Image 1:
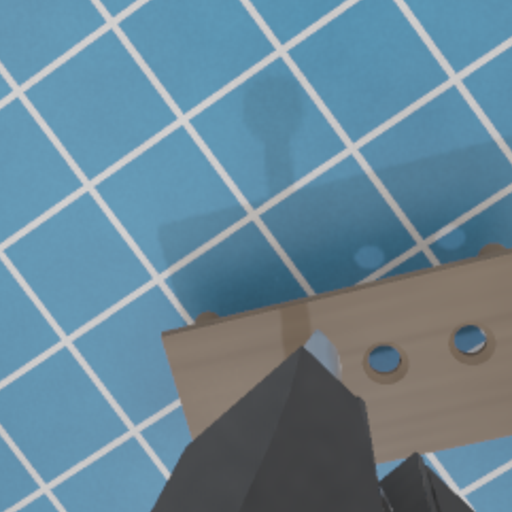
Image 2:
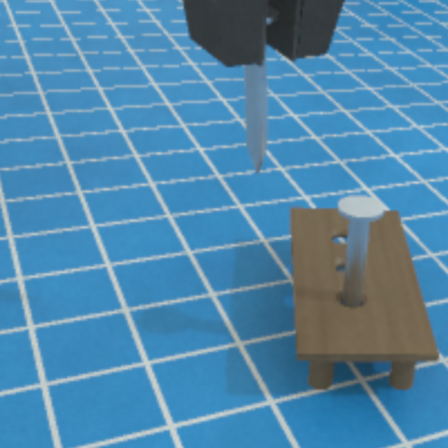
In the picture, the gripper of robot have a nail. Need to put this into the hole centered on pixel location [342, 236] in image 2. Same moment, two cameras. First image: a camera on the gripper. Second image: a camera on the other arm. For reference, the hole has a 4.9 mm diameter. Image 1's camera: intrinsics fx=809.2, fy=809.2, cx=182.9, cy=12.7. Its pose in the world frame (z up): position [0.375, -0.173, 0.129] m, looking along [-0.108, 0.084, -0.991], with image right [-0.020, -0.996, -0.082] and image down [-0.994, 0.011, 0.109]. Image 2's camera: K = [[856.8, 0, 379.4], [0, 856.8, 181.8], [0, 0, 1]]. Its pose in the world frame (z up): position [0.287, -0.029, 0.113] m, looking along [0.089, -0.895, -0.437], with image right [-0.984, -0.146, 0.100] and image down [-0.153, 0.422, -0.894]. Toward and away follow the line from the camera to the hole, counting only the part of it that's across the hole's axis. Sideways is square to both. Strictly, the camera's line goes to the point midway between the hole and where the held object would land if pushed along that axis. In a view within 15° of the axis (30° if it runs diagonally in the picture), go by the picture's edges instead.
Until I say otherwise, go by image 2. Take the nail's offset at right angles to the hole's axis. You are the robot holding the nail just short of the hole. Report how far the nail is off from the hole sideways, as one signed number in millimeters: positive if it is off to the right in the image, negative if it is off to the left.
-19.3 mm

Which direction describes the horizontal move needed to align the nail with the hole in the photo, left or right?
Right

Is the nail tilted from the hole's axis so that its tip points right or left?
Right

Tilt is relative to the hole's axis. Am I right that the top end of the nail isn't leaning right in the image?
Yes

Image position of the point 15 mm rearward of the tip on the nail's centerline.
(256, 104)

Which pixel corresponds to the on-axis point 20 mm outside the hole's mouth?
(349, 160)

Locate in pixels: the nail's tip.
(257, 173)

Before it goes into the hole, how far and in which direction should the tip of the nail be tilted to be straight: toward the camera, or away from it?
2.1° toward the camera

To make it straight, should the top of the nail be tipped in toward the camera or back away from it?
It should be tipped 2.1 degrees back away from the camera.

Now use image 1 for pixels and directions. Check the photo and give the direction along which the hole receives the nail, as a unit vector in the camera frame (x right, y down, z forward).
[0.08, -0.11, 0.99]

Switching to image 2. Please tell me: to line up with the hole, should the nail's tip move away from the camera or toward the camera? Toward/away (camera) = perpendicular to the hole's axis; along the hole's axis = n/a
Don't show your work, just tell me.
Away

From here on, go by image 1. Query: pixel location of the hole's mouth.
(472, 343)

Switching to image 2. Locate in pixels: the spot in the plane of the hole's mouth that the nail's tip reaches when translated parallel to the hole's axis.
(253, 280)

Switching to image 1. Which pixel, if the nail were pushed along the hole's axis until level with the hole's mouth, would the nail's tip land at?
(303, 245)

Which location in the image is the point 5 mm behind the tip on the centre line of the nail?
(319, 351)

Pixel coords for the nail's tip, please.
(317, 331)

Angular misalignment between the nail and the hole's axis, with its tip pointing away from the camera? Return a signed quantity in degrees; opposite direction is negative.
3.2

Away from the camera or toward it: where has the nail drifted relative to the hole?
Toward it

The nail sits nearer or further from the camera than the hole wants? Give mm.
Nearer, 22.3 mm.
